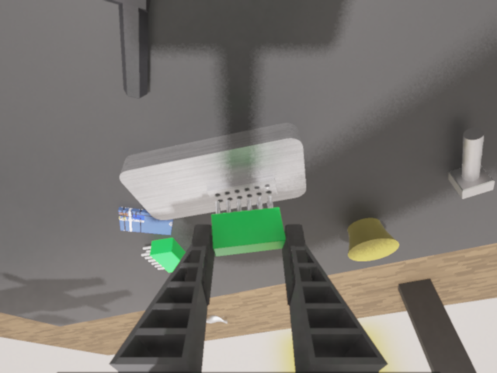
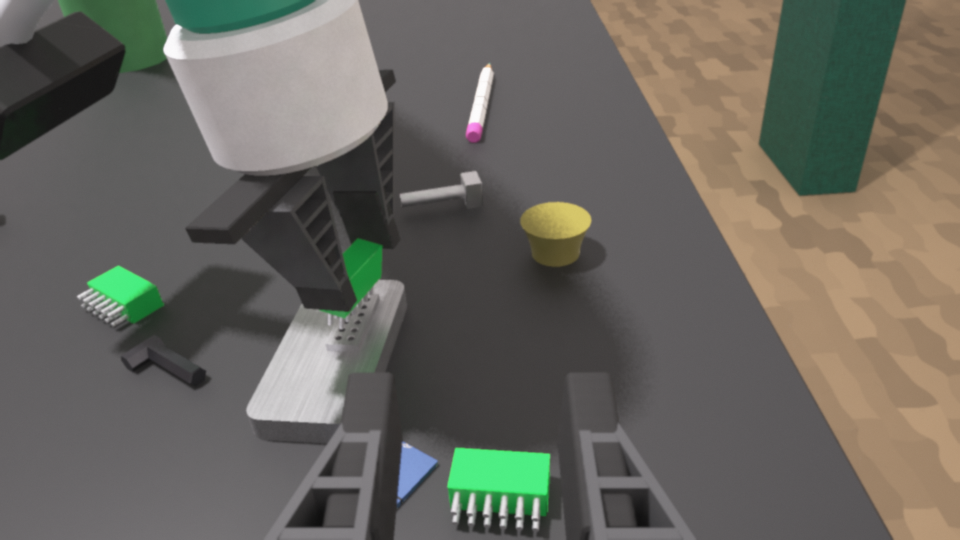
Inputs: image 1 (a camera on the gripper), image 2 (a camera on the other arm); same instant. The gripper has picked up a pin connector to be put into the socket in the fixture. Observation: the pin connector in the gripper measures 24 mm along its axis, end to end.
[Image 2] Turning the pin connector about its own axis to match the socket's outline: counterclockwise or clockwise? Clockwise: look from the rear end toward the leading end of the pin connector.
counterclockwise
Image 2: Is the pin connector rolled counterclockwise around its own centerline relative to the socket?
no
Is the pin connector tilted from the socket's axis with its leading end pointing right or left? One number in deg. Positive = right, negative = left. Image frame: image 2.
-10
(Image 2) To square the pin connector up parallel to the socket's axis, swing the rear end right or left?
left
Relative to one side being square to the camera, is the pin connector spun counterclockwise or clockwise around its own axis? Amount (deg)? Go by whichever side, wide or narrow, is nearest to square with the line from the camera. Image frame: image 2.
clockwise, 28 degrees
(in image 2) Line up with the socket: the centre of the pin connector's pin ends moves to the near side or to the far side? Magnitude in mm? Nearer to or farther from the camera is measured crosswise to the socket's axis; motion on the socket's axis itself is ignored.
0 mm
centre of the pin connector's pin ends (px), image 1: (243, 201)
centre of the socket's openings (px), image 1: (243, 193)
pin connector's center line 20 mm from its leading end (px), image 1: (248, 240)
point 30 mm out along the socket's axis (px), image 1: (246, 248)
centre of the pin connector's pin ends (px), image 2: (351, 308)
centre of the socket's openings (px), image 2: (353, 317)
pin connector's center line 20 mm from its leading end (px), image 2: (351, 268)
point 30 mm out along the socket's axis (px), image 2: (340, 257)
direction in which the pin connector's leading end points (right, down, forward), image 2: [-0.11, 0.82, 0.56]
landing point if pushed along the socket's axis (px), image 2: (353, 318)
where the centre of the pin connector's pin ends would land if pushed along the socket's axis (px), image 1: (243, 193)
